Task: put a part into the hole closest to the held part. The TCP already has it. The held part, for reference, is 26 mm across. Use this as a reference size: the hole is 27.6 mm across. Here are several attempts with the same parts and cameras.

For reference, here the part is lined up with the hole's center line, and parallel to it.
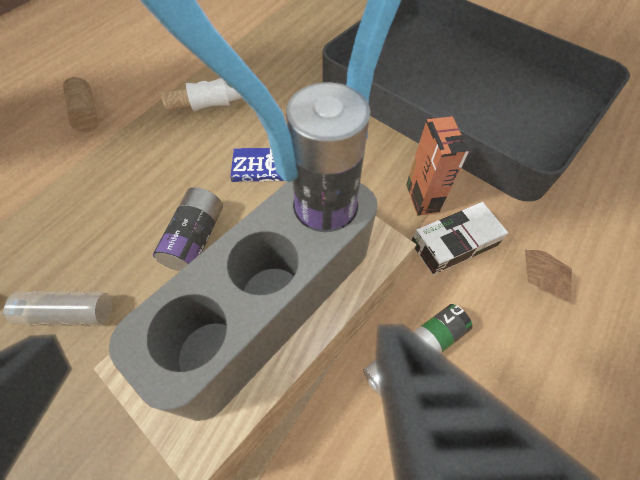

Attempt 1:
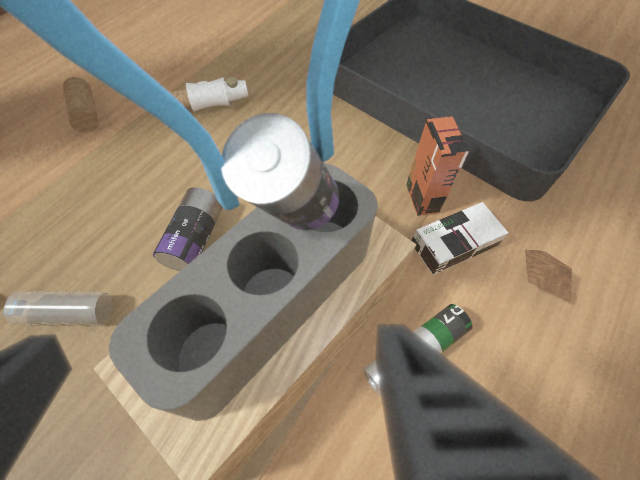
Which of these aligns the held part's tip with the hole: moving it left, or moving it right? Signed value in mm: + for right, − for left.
8
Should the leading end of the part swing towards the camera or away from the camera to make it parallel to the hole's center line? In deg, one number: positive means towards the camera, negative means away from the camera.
23

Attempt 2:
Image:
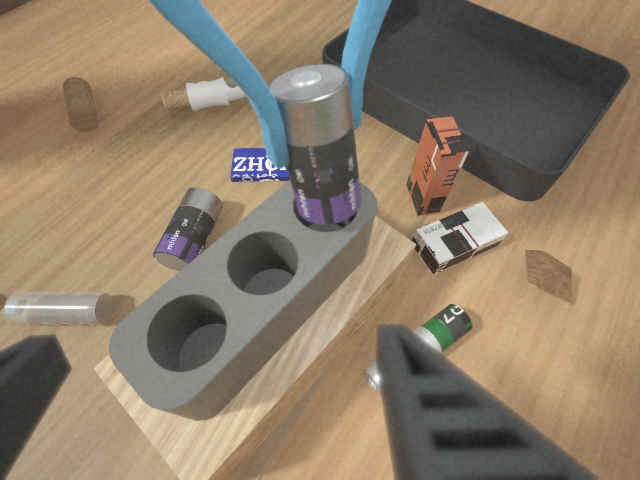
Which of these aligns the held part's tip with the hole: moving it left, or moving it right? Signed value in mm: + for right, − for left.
-2
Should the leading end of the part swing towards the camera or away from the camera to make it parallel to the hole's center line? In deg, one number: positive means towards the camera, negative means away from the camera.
-13
